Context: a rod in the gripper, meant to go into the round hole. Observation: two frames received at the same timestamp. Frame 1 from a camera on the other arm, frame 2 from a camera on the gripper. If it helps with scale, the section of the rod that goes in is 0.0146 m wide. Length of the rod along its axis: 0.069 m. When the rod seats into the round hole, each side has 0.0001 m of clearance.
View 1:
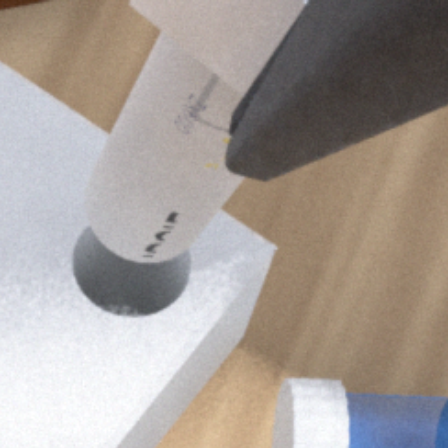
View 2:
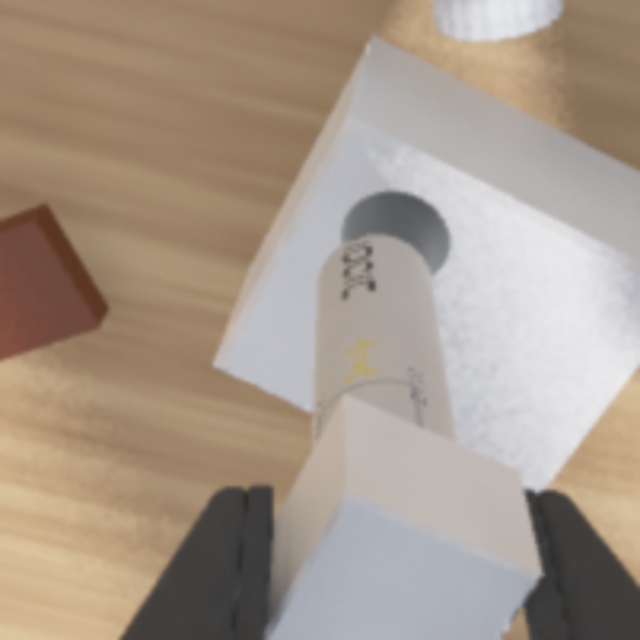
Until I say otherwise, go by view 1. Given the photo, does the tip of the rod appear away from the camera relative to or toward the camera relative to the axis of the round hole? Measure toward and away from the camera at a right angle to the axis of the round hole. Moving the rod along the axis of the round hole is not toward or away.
Away
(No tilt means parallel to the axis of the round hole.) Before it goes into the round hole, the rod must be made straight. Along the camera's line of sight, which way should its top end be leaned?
Away from the camera
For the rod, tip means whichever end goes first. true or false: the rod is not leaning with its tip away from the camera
false
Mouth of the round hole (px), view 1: (131, 262)
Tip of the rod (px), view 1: (145, 202)
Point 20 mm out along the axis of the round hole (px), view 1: (147, 181)
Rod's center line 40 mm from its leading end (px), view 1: (237, 56)
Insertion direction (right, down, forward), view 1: [0.00, 0.31, 0.95]
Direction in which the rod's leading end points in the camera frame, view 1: [-0.11, 0.15, 0.98]
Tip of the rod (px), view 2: (374, 288)
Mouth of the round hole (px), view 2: (395, 240)
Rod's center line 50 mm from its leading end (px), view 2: (387, 497)
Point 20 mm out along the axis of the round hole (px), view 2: (377, 320)
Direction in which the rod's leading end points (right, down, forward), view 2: [0.00, -0.39, 0.92]
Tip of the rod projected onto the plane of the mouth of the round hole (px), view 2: (386, 237)
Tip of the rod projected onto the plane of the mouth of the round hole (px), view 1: (135, 254)
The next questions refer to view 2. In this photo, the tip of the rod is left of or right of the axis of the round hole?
Left
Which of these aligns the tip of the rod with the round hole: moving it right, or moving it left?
Right
